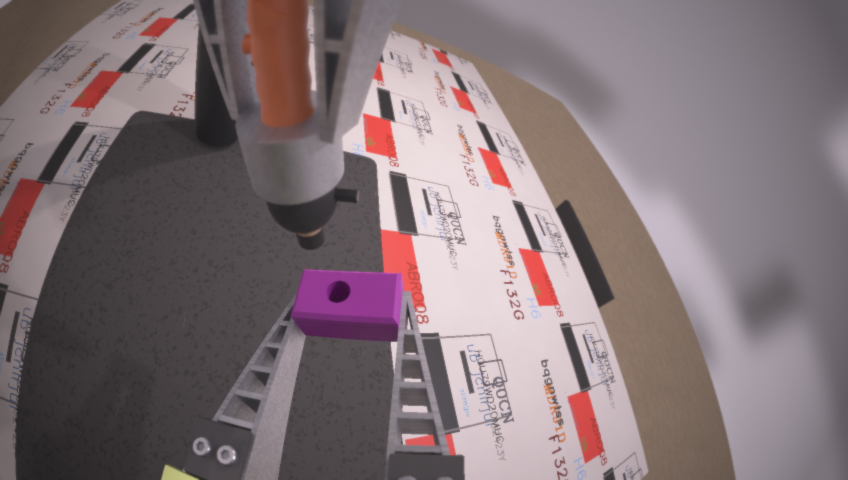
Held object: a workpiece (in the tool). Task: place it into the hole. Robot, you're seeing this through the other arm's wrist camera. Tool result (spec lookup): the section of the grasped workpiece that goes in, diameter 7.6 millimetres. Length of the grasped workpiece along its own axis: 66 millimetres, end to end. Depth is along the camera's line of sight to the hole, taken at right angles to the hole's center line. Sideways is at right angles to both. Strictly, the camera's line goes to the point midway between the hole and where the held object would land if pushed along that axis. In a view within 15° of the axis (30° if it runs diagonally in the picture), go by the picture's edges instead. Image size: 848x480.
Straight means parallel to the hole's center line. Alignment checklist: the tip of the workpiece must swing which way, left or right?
right

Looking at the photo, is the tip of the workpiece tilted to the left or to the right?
To the left.

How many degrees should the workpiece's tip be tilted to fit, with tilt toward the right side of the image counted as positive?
6°

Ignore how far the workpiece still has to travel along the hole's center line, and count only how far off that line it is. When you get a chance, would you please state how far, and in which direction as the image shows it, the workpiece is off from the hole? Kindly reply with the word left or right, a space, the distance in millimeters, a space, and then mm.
left 1.2 mm

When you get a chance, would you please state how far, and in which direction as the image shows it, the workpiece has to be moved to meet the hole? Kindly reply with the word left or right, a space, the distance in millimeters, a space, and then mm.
right 1.2 mm

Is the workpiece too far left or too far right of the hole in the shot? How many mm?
Left, 1.2 mm

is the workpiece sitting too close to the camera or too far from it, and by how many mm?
too far from the camera, 3.7 mm

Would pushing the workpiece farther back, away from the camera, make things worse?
Yes

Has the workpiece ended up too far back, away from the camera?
Yes
